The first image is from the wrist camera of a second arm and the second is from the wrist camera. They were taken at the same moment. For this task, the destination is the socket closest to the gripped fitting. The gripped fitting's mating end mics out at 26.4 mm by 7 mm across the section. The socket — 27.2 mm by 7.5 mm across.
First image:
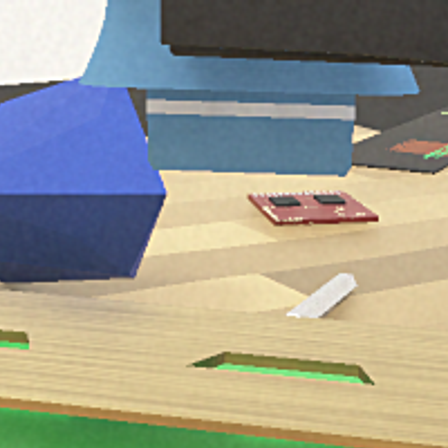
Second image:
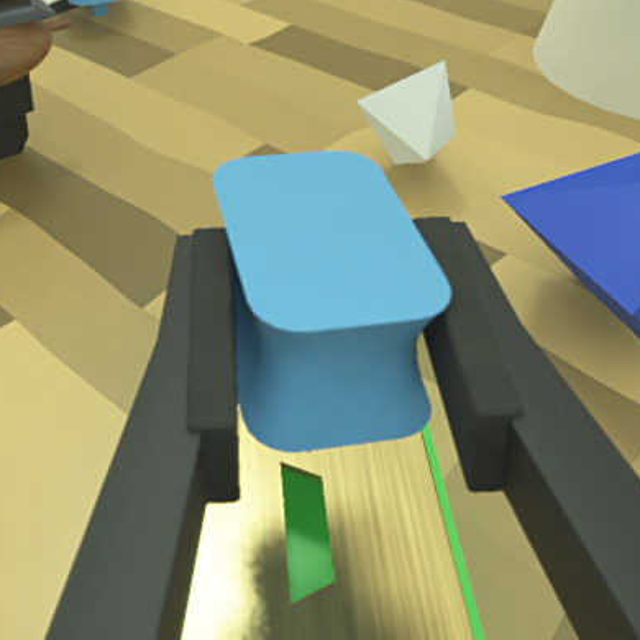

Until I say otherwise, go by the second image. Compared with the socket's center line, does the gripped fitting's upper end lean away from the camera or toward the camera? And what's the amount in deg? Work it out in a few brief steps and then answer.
If it were straight, the gripped fitting would be seen about 44° from end-on
It's seen about 44° from end-on
Its upper end leans 44 - 44 = 0°
Final answer: 0 deg
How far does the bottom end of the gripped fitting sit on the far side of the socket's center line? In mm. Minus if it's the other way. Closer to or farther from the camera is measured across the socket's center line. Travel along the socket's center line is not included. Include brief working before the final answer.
The second image: lower end at x=308, y=388, socket at x=306, y=526
The first image: lower end at x=251, y=169, socket at x=285, y=366
Let g be the gap along the axis, d the offset away from the second image's camera, and s the offset to the right in the second image
s ≈ -0.1 mm
In the second image it looks 20.2 mm out along the axis: 0.6 g + 0.8 d = 20.2
In the first image it looks 25.6 mm out along the axis: 0.94 g + 0.11 d + 0.31 s = 25.6
Solving: g = 26.7 mm, d = 5.3 mm
Final answer: 5.3
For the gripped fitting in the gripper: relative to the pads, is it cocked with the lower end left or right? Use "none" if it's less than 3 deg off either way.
Left
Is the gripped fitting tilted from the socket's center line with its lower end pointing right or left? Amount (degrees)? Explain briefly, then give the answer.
Lower end at x=308, y=388
30 mm back along its center line: x=320, y=242
If it were straight, that would be at x=309, y=242
The difference has a component of 10.4 px right
At about 6.63 px/mm, that's 10.4 / 6.63 = 1.6 mm
Its upper end leans asin(1.6 / 30) = 3° that way, so its lower end points left
Final answer: Left, 3 deg
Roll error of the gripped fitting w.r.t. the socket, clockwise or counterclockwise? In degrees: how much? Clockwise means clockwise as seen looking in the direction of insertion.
Counterclockwise, 9 deg
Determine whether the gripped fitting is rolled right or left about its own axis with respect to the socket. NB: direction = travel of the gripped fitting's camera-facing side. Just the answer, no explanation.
Right
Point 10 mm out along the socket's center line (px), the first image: x=287, y=297
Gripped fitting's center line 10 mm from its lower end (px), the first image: x=252, y=88
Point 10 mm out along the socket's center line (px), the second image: x=307, y=486
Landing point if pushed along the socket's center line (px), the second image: x=306, y=498
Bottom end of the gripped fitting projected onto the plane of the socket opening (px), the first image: x=248, y=361
